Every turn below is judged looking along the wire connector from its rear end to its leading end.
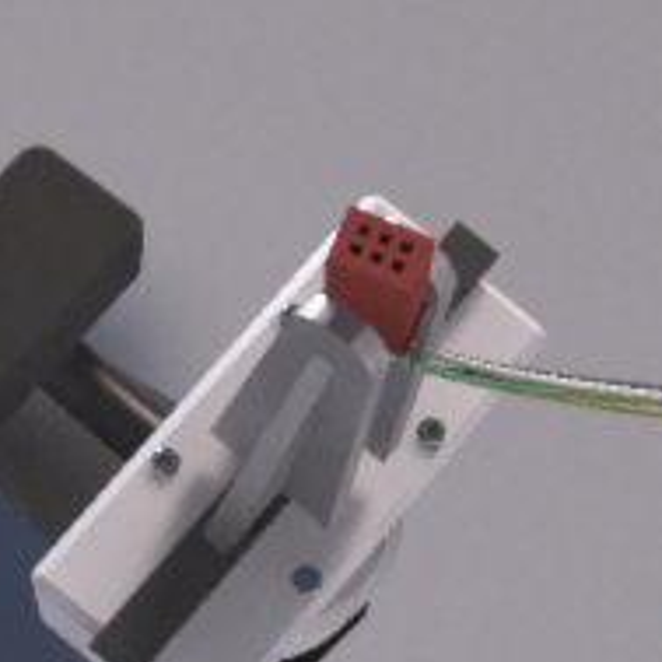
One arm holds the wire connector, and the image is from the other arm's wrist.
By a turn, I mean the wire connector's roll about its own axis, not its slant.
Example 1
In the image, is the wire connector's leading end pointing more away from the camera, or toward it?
Toward

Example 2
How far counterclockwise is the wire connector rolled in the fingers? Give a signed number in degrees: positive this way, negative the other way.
-15.3
